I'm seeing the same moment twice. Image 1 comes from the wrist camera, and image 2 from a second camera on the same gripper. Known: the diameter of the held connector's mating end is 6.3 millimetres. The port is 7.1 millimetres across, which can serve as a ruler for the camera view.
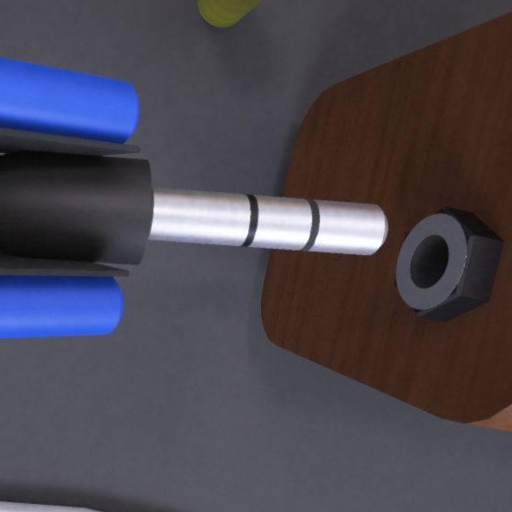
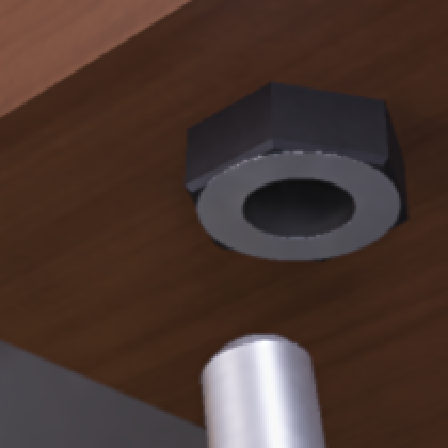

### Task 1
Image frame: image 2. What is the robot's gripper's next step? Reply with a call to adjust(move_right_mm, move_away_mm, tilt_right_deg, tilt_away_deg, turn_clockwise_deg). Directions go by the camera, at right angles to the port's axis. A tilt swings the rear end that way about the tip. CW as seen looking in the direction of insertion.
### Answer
adjust(2.8, -0.6, -7, 2, 0)
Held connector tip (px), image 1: (377, 230)
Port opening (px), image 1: (428, 261)
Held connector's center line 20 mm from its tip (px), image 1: (221, 218)
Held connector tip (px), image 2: (254, 354)
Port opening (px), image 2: (298, 208)
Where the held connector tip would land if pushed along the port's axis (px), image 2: (254, 214)
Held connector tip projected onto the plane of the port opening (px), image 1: (440, 243)
